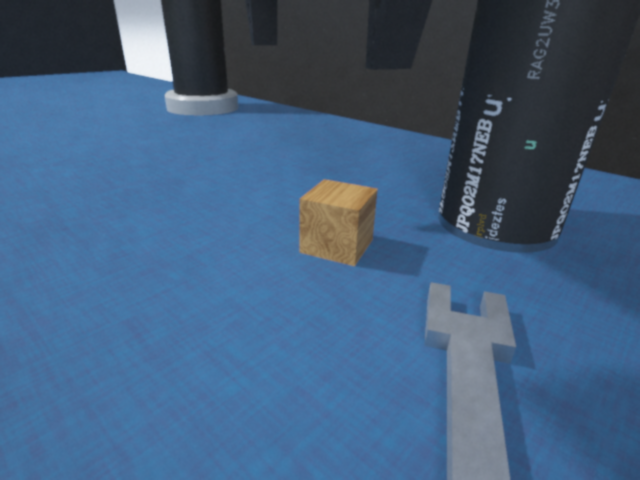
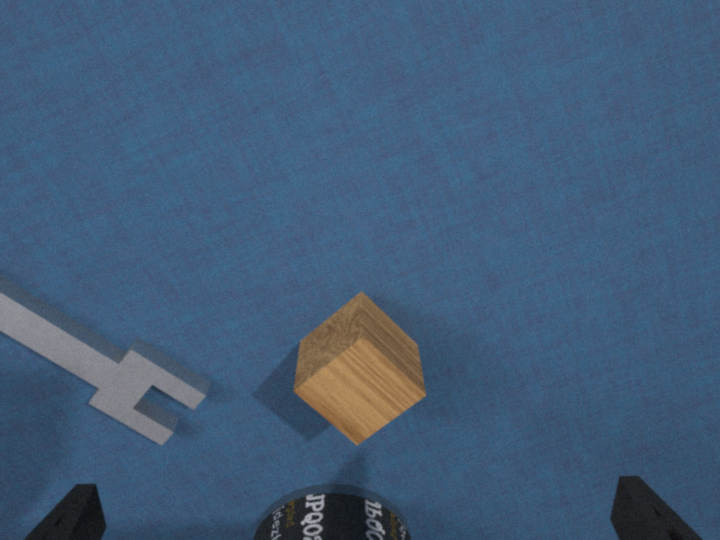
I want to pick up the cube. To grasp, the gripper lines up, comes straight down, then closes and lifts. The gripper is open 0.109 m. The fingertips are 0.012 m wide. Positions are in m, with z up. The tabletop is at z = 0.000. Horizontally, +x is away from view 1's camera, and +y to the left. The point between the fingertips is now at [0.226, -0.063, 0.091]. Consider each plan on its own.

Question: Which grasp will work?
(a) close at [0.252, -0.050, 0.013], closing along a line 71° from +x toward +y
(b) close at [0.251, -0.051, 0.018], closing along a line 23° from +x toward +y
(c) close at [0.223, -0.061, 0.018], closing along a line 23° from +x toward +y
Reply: (a)

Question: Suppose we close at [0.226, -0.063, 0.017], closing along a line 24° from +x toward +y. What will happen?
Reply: It slips out as the fingers close.

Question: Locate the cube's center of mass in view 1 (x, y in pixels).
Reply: [338, 220]

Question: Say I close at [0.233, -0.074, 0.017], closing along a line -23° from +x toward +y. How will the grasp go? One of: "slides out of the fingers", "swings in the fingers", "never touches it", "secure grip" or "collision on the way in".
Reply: secure grip
